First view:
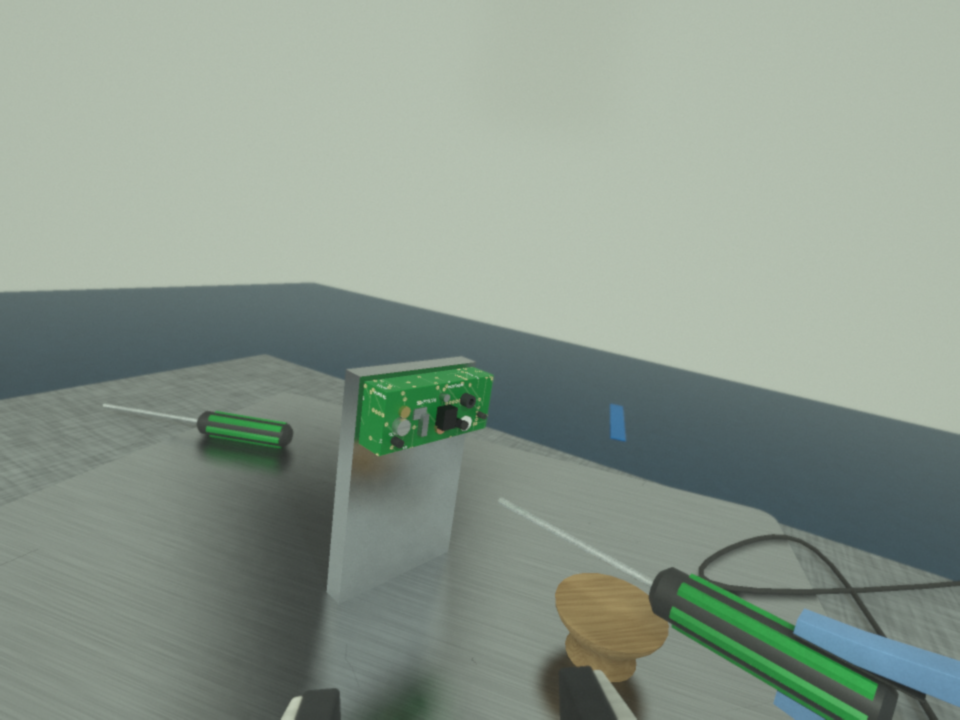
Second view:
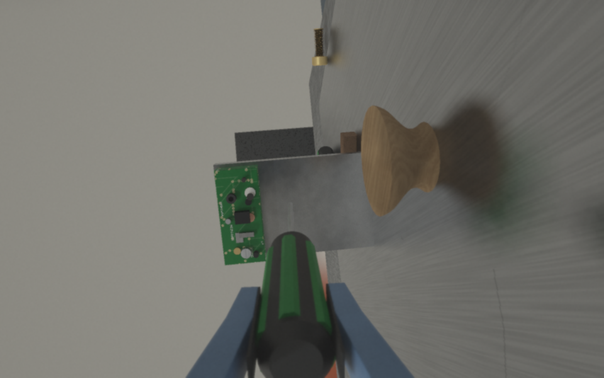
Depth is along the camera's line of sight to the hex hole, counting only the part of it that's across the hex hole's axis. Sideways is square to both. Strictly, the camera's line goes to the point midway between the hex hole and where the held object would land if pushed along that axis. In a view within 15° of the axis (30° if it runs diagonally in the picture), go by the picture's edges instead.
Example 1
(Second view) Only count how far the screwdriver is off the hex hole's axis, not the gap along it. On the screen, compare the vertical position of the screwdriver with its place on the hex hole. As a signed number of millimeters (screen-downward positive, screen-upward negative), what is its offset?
-1.9 mm
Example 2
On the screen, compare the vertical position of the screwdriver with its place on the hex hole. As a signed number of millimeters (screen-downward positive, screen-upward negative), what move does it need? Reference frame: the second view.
+1.9 mm
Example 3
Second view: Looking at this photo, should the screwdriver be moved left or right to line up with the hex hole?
It should be moved left.
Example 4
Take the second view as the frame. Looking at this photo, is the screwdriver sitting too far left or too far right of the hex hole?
It's sitting too far right.
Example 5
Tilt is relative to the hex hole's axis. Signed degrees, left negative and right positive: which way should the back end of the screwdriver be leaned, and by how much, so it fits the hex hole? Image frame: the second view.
+2°
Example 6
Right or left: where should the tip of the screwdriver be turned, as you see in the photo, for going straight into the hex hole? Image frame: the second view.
left
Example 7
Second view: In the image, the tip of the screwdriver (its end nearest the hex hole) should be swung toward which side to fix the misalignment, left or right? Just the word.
left
